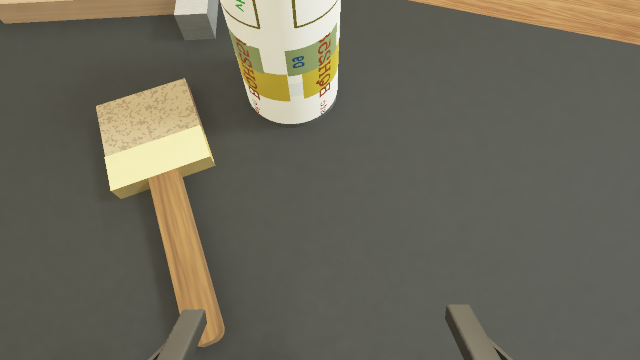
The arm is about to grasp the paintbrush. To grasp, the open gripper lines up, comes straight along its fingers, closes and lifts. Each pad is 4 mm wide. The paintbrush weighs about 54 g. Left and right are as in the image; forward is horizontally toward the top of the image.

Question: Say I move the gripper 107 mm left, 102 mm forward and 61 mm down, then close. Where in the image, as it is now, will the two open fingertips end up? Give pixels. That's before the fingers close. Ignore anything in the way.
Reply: (90, 162) and (230, 159)

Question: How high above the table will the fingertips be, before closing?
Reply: 10 mm

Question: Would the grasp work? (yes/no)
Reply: yes

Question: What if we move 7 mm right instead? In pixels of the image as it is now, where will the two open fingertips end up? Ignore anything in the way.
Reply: (224, 316) and (463, 311)

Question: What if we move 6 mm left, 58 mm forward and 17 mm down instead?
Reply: (219, 196) and (406, 192)
